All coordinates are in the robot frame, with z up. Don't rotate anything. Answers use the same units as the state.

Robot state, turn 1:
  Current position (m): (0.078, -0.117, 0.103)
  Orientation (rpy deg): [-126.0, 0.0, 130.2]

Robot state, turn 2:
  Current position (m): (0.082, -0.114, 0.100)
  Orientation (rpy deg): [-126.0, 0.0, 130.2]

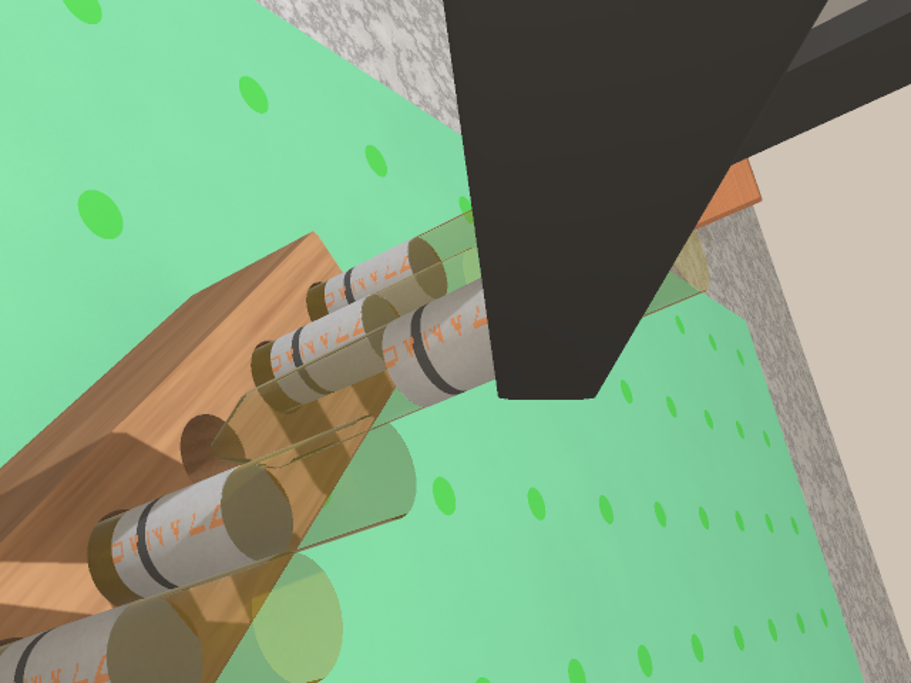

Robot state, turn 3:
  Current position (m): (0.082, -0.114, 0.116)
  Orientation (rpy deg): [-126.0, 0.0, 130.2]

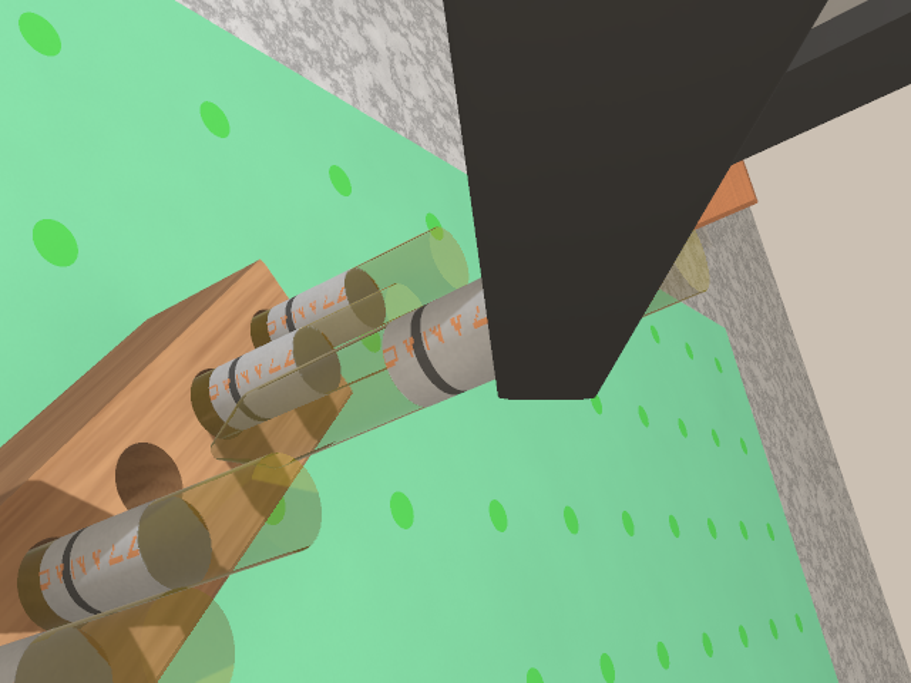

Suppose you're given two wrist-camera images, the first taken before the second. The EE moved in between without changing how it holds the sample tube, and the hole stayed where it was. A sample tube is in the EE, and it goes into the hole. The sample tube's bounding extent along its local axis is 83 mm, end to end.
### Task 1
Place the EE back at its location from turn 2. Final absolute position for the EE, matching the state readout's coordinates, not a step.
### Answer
(0.082, -0.114, 0.100)

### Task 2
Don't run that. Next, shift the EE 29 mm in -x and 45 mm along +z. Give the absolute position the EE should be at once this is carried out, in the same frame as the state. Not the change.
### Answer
(0.053, -0.114, 0.161)

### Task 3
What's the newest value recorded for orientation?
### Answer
[-126.0, 0.0, 130.2]
